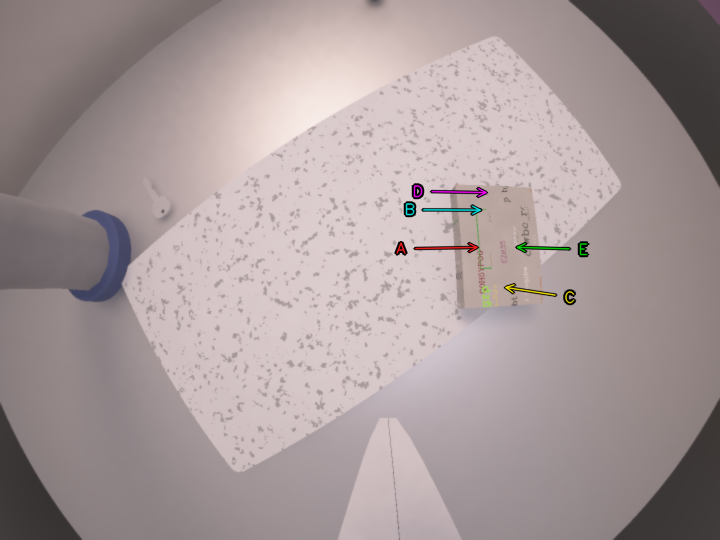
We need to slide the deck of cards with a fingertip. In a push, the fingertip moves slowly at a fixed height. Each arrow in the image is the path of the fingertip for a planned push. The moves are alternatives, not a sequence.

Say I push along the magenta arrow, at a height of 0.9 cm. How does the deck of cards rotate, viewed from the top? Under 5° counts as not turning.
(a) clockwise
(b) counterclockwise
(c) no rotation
a

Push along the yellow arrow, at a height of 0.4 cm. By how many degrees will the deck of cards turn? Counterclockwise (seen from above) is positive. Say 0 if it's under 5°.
-25
